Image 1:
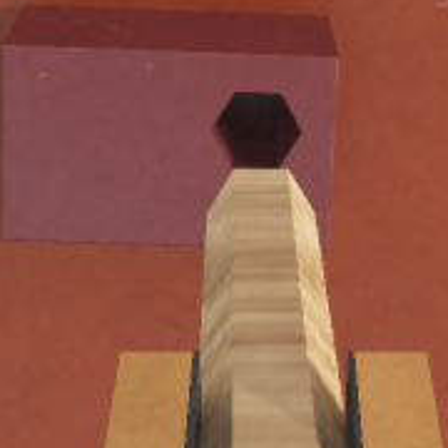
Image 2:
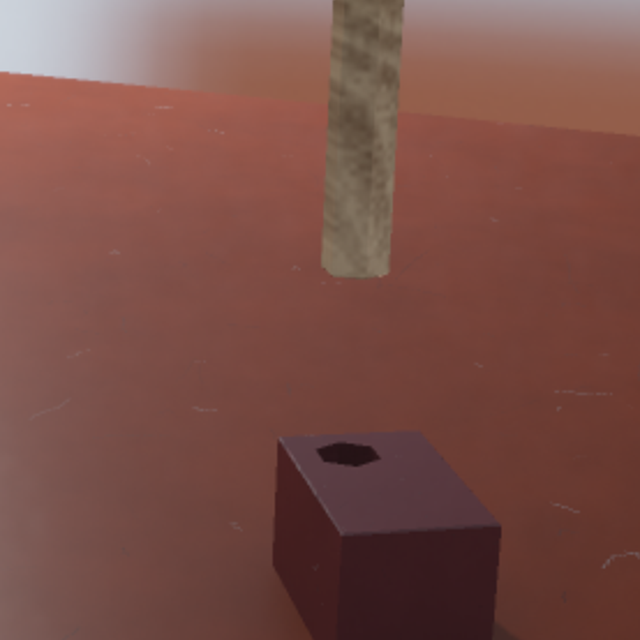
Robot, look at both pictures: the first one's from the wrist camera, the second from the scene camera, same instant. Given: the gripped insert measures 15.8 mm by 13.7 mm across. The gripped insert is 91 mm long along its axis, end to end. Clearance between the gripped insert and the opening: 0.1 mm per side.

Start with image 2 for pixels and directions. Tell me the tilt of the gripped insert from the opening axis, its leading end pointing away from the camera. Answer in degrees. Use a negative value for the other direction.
0
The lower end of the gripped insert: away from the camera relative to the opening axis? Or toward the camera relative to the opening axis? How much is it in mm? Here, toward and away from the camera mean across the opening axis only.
0.3 mm toward
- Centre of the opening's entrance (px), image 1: (256, 130)
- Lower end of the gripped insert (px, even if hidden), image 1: (260, 212)
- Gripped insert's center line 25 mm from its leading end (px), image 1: (263, 276)
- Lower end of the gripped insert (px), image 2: (354, 271)
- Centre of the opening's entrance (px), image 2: (348, 454)
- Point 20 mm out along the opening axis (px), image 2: (352, 373)
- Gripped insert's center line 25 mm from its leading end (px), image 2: (360, 164)
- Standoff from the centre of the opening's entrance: 44.8 mm
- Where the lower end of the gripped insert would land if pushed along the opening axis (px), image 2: (344, 454)
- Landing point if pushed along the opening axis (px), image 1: (256, 125)
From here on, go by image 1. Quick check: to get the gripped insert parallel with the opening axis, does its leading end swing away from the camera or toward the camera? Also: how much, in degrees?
0 deg
